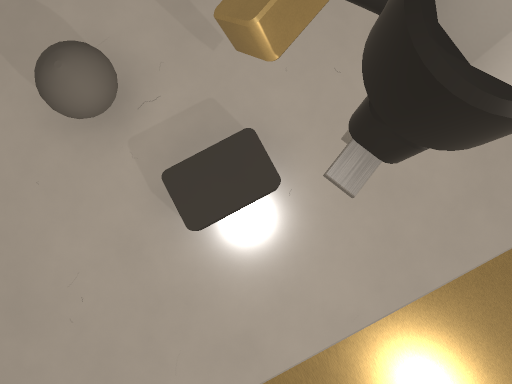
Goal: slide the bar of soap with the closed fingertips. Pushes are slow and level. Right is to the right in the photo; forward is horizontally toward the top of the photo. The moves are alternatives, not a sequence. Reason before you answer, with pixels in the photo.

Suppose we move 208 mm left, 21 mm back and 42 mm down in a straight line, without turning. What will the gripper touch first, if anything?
Path of the gripper's tip: (359, 140) to (80, 179)
Height above the table: 82 mm to 40 mm
Nothing is in the way.
Answer: Nothing

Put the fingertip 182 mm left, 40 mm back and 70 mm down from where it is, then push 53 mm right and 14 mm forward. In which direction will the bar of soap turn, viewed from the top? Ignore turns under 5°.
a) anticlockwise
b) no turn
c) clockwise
Center of mass: (222, 180)
Path: (125, 205) to (187, 189)
Looking along the push, its line passes 1 mm left of the center of mass.
That leaves almost no lever to turn it.
Answer: b

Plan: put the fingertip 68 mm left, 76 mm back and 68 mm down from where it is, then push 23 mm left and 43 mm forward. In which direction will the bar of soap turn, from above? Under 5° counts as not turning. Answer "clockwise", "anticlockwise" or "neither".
Center of mass: (222, 180)
Path: (258, 248) to (231, 197)
The line of the push goes through the center of mass.
That leaves almost no lever to turn it.
Answer: neither

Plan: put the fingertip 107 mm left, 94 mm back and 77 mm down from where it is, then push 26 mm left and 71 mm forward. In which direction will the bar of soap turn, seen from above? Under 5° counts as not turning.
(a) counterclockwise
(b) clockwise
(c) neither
Center of mass: (222, 180)
Path: (213, 268) to (184, 187)
Looking along the push, its line passes 33 mm left of the center of mass.
Pushing on the left turns it clockwise.
Answer: b

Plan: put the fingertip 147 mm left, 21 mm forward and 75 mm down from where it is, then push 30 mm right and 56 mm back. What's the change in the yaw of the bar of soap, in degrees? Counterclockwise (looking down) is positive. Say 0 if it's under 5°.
Center of mass: (222, 180)
Path: (169, 137) to (202, 200)
Looking along the push, its line passes 24 mm right of the center of mass.
Pushing on the right turns it counterclockwise.
Answer: 41
